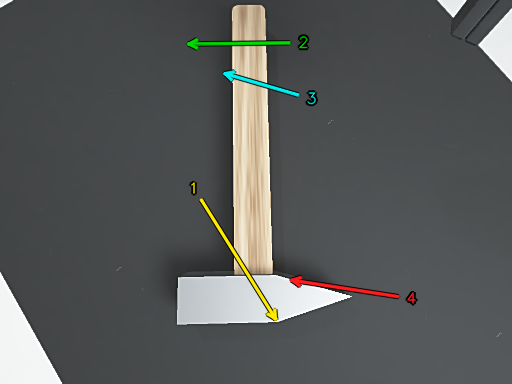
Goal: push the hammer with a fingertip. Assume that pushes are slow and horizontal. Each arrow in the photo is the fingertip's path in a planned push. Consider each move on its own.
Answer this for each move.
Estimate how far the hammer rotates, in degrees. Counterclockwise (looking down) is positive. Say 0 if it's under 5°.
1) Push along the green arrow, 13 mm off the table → 20
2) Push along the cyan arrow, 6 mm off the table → 14
